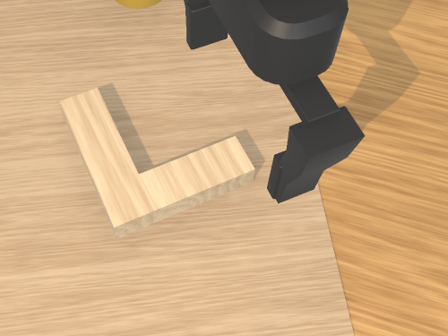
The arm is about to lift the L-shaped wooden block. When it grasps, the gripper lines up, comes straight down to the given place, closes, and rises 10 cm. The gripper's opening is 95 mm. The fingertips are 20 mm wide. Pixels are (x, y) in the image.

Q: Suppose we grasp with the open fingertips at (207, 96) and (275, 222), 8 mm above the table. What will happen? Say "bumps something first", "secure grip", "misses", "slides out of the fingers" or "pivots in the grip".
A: secure grip
